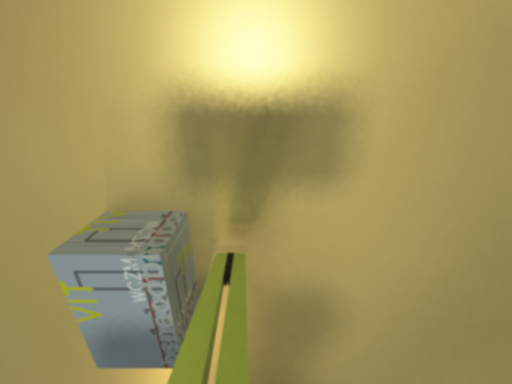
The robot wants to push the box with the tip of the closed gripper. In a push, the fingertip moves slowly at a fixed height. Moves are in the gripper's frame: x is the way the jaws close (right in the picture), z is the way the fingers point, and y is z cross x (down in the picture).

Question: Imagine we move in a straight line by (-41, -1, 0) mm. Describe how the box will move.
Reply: It slides, and turns counterclockwise by about 30° (seen from above).
